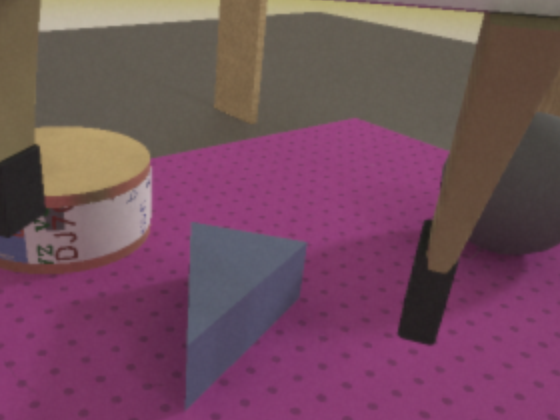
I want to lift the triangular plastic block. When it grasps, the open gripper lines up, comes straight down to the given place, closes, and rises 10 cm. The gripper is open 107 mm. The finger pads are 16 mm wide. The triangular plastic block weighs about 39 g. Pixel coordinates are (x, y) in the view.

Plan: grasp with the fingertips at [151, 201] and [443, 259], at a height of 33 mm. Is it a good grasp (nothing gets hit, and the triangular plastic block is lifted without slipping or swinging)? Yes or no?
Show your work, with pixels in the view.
Way in: clear.
Between the pads: nothing. They close 8 mm short of it.
Answer: No
